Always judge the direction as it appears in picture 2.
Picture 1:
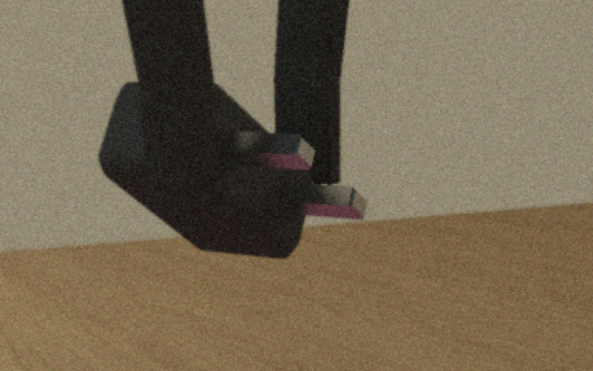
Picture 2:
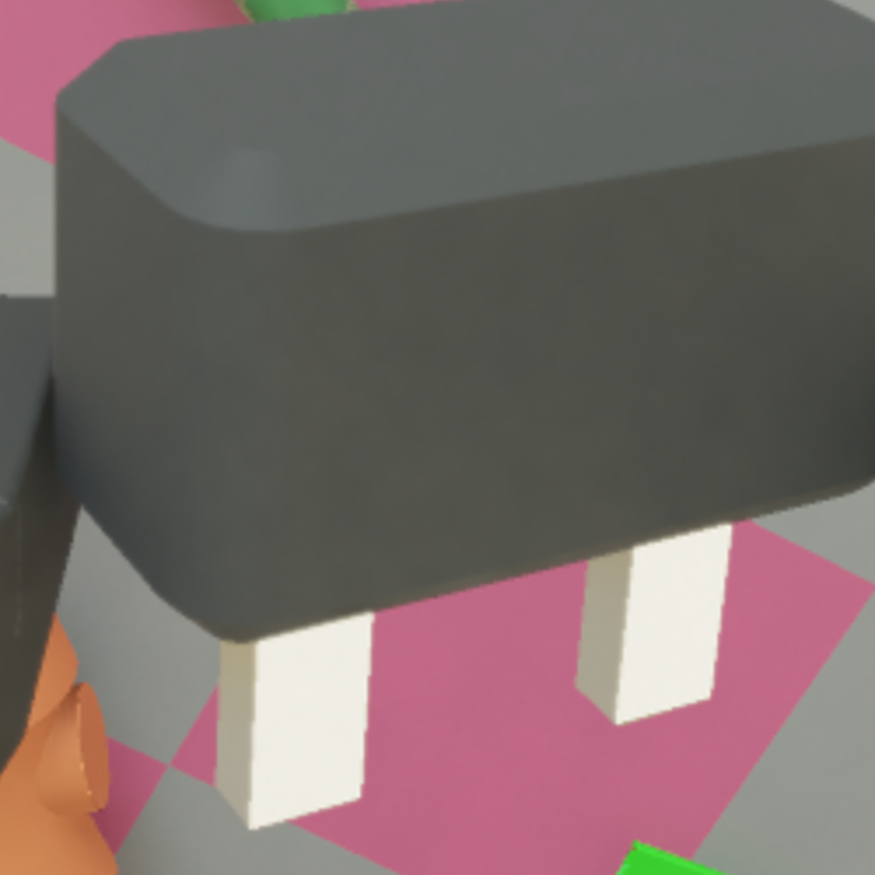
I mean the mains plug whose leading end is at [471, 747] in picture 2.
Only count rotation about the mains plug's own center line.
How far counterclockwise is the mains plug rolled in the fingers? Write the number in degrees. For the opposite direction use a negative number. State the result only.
29
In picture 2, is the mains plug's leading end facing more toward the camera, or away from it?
away
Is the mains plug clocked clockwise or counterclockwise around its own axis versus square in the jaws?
counterclockwise
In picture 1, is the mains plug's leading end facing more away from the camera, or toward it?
toward
